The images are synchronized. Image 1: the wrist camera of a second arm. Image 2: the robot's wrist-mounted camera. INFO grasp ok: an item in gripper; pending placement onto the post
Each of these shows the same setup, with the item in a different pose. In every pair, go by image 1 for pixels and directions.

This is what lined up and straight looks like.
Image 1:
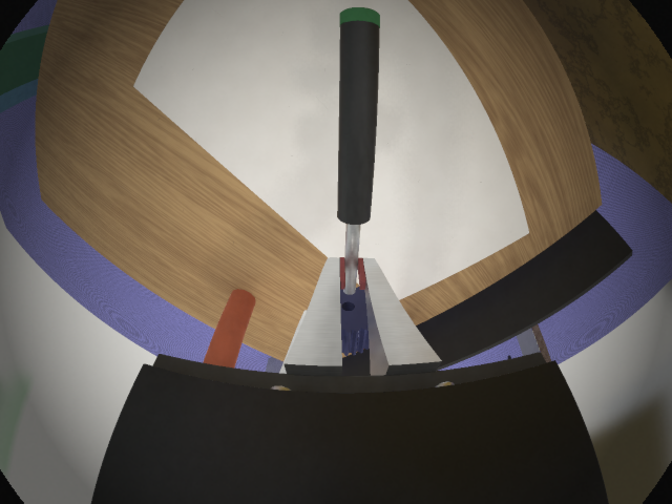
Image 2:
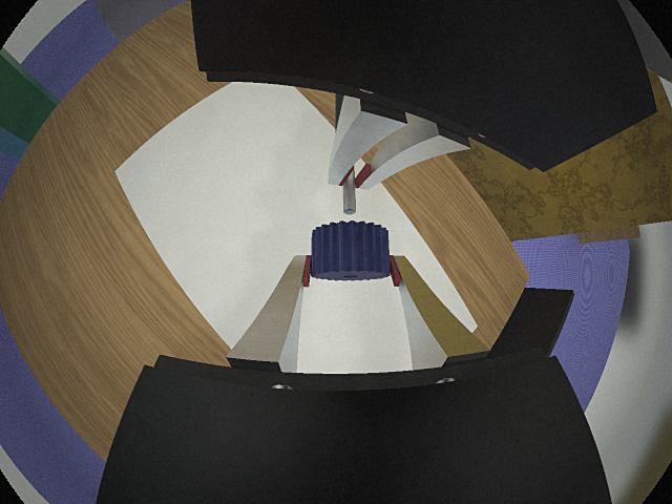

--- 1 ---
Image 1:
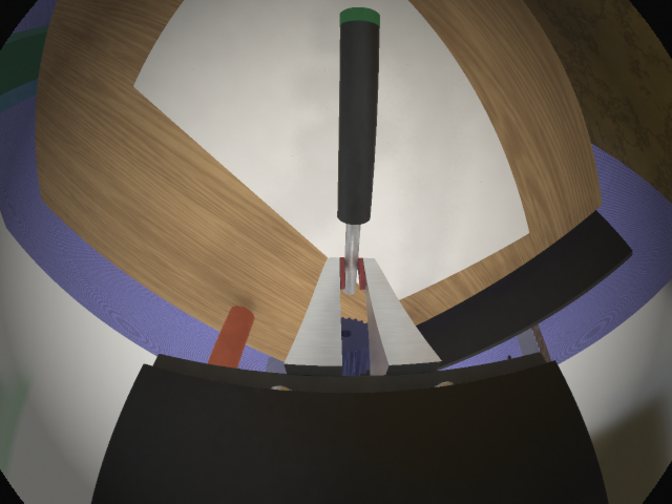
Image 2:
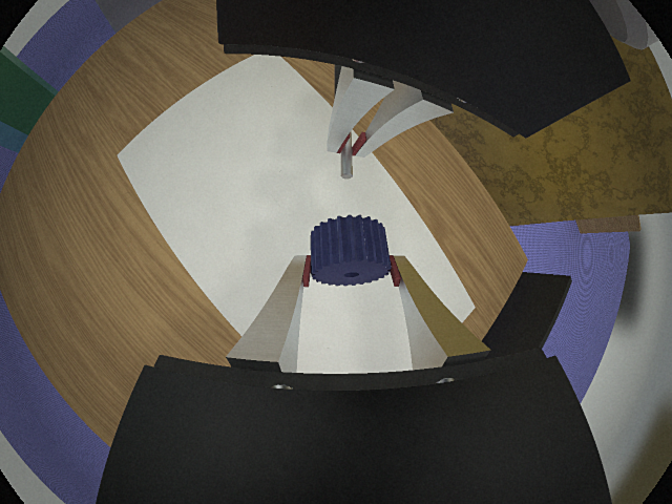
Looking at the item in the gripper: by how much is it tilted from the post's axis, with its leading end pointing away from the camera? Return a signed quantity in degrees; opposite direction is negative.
+14.7
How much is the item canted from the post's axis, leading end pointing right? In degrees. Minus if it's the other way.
-0.7
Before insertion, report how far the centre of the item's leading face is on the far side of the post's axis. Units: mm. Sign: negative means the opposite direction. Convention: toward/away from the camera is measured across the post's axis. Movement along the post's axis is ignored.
-1
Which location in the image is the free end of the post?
(349, 291)
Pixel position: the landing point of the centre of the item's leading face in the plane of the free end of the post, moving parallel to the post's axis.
(348, 293)
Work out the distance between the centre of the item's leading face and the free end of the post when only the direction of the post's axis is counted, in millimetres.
28

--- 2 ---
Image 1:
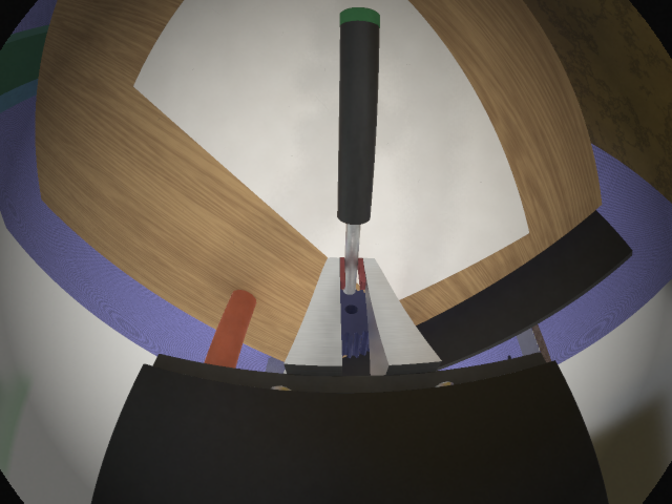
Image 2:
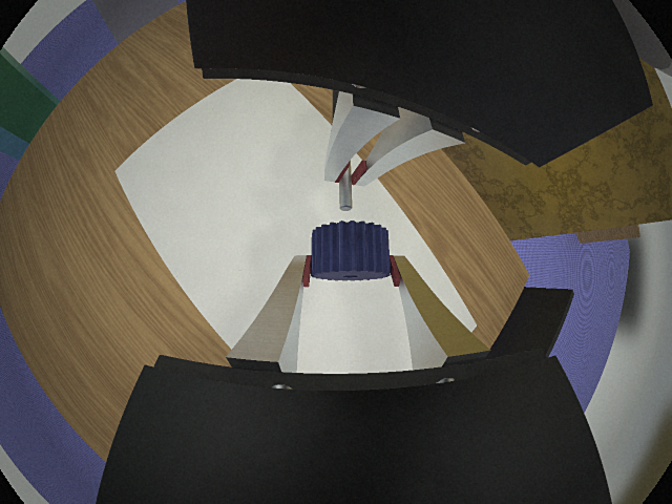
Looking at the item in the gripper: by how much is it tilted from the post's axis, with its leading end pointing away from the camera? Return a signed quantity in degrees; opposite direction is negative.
0.0
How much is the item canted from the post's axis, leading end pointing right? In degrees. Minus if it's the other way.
0.0
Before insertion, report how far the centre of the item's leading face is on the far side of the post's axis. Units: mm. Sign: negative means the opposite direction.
0
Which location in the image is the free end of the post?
(349, 291)
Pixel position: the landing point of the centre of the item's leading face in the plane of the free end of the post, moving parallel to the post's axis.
(352, 292)
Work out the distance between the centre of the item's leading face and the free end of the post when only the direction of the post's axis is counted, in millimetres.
11
